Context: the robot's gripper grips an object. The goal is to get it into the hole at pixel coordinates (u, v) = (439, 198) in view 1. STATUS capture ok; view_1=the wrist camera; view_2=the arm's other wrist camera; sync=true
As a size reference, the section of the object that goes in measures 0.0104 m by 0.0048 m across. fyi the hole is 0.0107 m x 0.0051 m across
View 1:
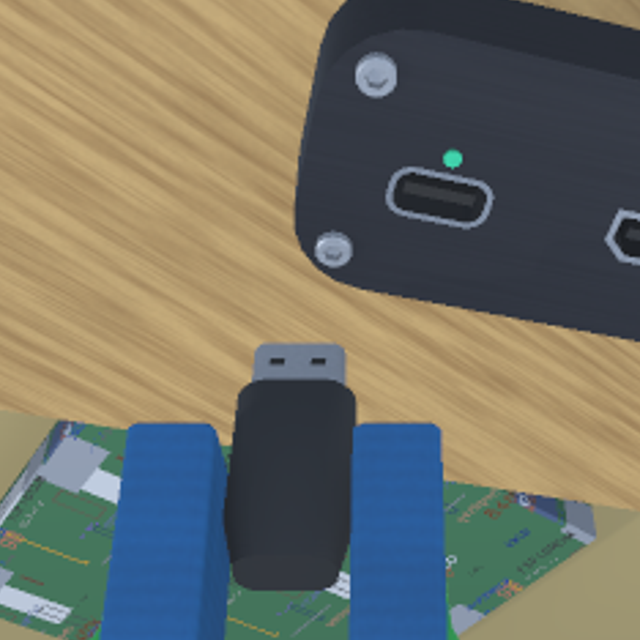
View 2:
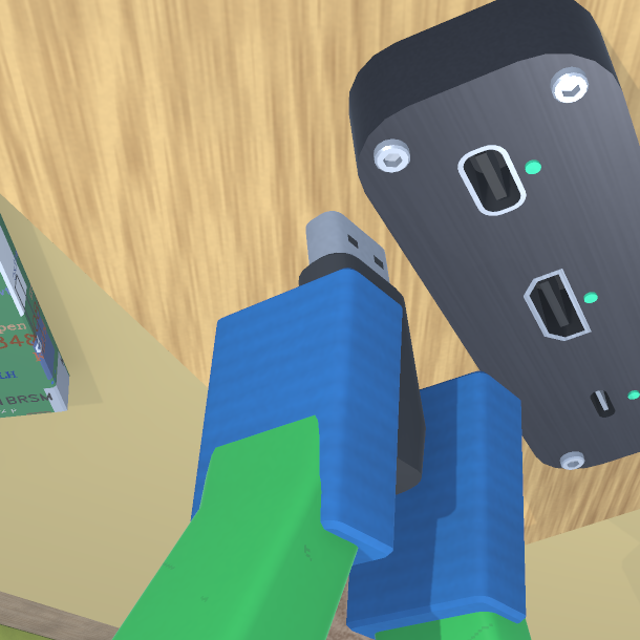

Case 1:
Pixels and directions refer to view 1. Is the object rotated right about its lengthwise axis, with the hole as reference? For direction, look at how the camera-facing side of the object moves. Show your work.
Across its leading end, its midline runs from x=255, y=357 to x=346, y=357
Matched to the hole, that would run from x=255, y=349 to x=345, y=365
So it's rolled about 13° left
Final answer: no
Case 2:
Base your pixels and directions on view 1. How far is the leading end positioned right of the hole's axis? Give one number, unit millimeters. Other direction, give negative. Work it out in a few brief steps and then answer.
Leading end at x=300, y=357, hole at x=439, y=198
Gap along the axis ≈ 13.0 mm
Pushed straight in, it lands at x=306, y=284
Its miss has a component of 132.0 px left
Scale that way ≈ 8.49 px/mm
Offset = 132.0 / 8.49 = 15.5 mm
Final answer: -15.5
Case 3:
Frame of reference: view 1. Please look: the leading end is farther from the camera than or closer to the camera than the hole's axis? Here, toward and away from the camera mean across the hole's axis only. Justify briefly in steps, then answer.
View 1: leading end at x=300, y=357, hole at x=439, y=198
View 2: leading end at x=345, y=239, hole at x=492, y=181
Let g be the gap along the axis, d the offset away from view 1's camera, and s the offset to the right in view 1
s ≈ -15.5 mm
In view 1 it looks 16.4 mm out along the axis: 0.57 g + 0.82 d + 0.09 s = 16.4
In view 2 it looks -17.4 mm across the axis (right is positive): -0.93 d + 0.36 s = -17.4
Solving: g = 12.9 mm, d = 12.7 mm
Final answer: farther
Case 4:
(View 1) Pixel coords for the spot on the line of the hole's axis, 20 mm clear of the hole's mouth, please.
x=445, y=313
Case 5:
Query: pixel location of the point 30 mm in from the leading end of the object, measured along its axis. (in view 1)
x=285, y=568
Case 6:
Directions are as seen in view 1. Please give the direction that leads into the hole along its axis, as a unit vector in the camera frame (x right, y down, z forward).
[0.00, -0.77, 0.64]
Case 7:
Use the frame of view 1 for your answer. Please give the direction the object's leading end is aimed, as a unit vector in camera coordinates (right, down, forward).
[0.00, -0.77, 0.64]
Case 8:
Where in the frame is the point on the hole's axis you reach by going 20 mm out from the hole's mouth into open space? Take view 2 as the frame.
x=522, y=303
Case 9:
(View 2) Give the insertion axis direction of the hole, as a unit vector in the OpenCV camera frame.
[-0.16, -0.81, 0.56]
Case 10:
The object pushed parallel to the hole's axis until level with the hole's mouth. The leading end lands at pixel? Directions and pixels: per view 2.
x=335, y=160
